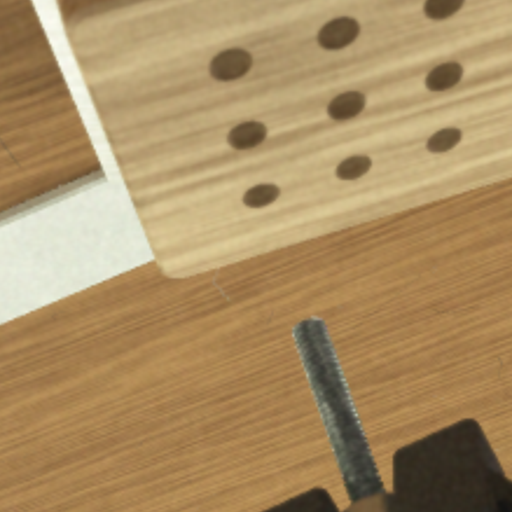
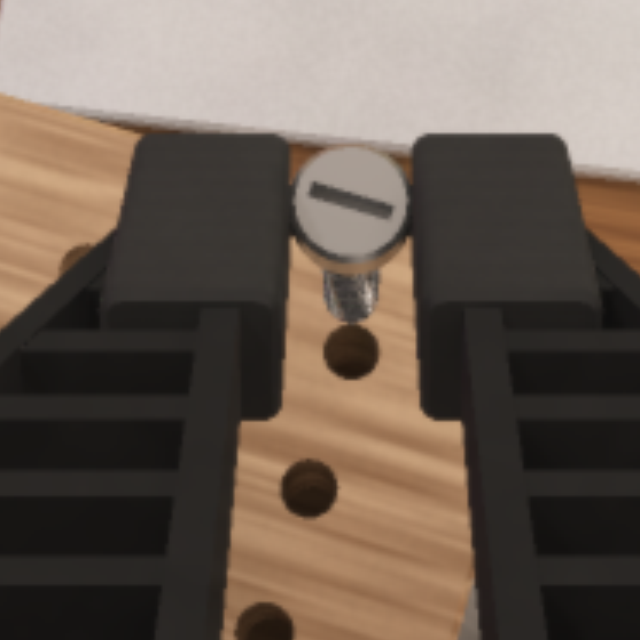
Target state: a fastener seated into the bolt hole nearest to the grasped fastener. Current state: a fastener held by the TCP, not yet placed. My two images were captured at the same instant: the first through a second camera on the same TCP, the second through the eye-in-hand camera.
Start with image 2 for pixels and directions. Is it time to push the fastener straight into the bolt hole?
Yes. It's lined up and straight, so guide it straight in.
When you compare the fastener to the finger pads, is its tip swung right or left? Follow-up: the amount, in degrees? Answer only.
0 degrees
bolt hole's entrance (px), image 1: (261, 195)
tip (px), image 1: (308, 326)
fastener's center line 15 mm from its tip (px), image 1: (349, 443)
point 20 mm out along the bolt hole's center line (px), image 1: (310, 336)
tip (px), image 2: (351, 297)
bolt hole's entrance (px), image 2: (351, 351)
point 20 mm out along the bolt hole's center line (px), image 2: (351, 296)
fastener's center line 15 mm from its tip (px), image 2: (351, 246)
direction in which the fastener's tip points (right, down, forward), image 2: [0.00, 0.37, 0.93]
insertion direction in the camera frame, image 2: [0.00, 0.38, 0.93]
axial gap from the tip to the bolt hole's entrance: 1.85 cm
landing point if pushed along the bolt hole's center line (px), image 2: (351, 348)
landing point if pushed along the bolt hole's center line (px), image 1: (262, 196)
